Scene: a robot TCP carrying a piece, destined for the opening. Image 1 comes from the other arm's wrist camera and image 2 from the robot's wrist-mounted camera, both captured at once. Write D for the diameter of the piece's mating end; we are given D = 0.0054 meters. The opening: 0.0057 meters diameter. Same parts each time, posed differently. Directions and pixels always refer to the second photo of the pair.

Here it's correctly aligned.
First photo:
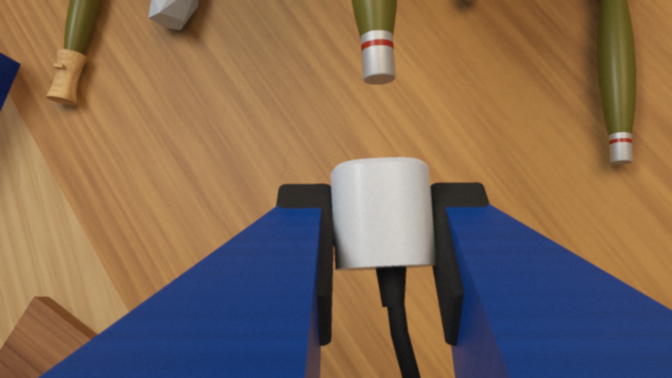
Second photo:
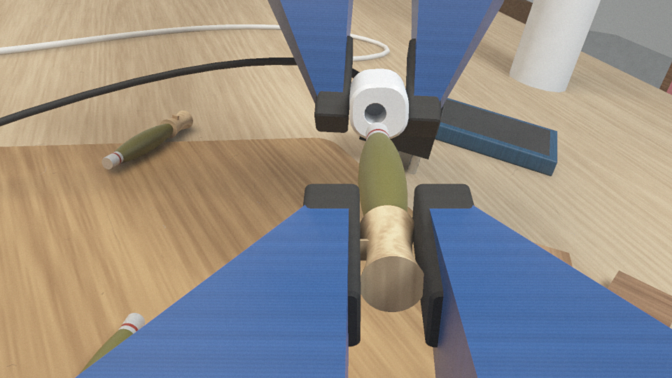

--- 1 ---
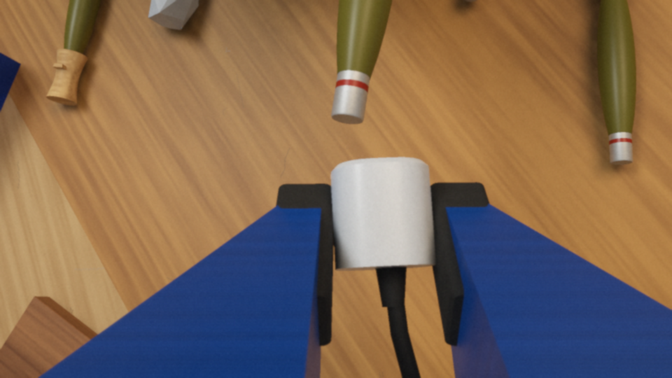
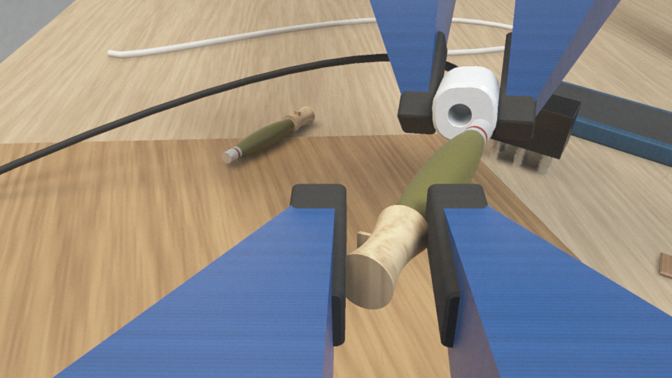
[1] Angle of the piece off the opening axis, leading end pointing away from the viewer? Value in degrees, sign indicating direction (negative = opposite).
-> -3.1
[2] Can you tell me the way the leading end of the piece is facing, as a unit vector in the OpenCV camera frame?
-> [0.46, -0.42, 0.78]

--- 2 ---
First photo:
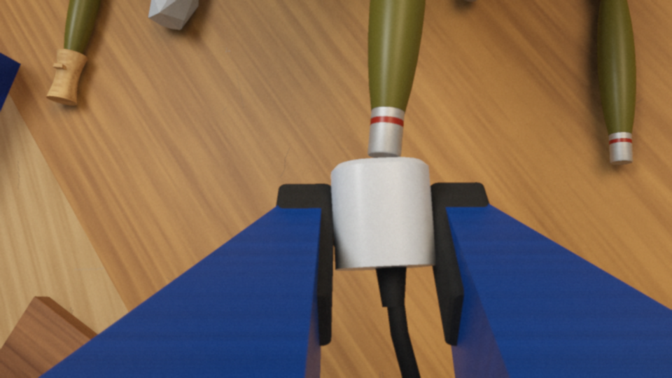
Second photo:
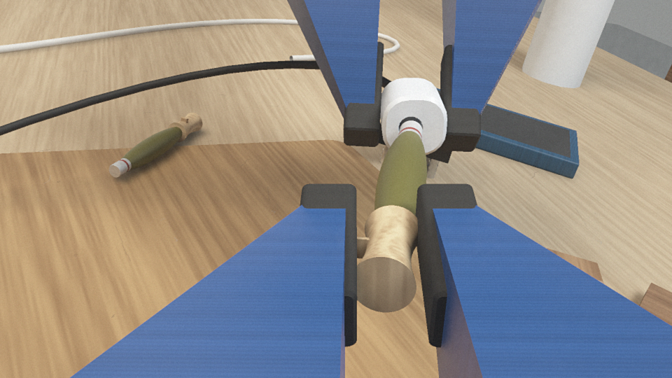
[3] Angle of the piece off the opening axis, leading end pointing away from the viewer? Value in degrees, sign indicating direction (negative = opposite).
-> 2.3
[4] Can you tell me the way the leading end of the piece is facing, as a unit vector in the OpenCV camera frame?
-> [0.18, -0.43, 0.89]

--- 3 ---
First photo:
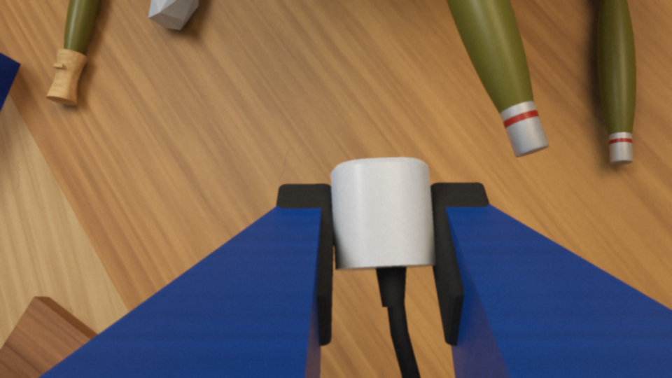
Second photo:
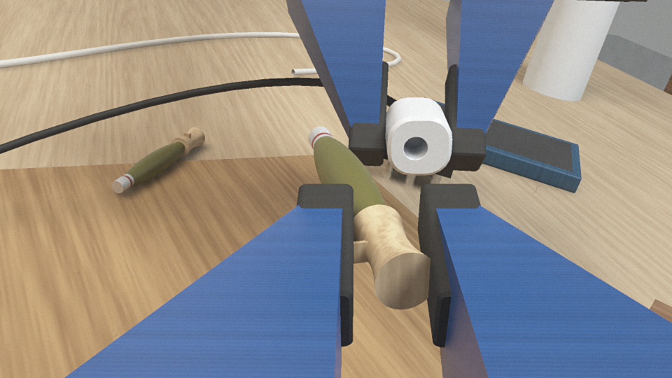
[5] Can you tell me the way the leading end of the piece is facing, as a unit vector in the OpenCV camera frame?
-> [-0.21, -0.40, 0.89]

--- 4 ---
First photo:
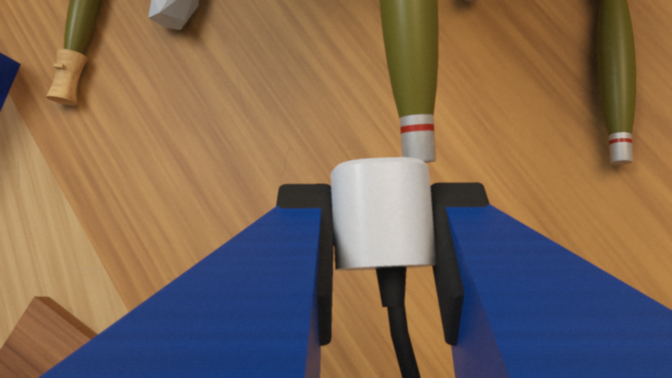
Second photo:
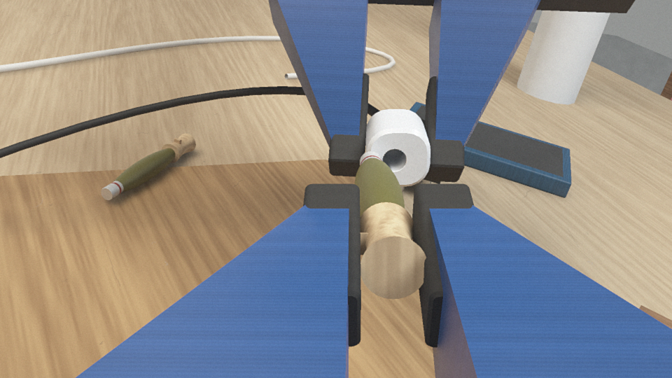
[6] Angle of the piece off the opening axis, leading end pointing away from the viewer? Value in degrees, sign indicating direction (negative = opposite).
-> 8.7
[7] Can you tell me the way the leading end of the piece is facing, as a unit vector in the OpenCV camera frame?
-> [0.01, -0.27, 0.96]

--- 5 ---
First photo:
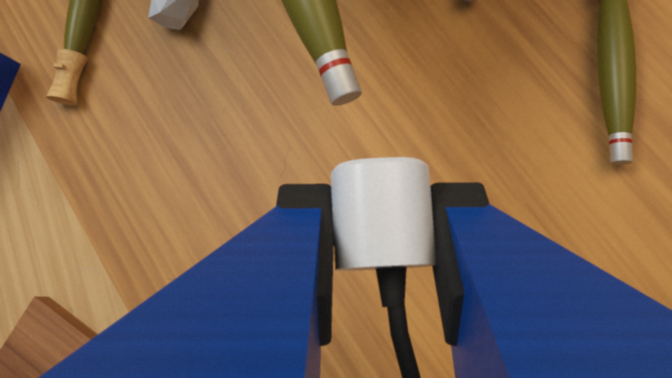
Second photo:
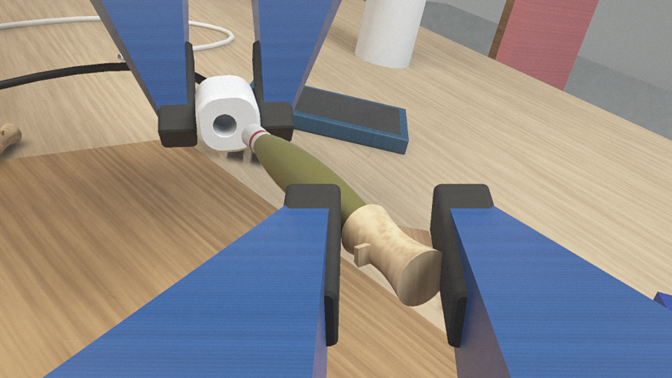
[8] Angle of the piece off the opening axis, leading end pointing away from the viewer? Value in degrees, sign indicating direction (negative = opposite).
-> -2.7
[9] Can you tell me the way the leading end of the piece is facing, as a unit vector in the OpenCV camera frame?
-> [-0.49, -0.40, 0.77]
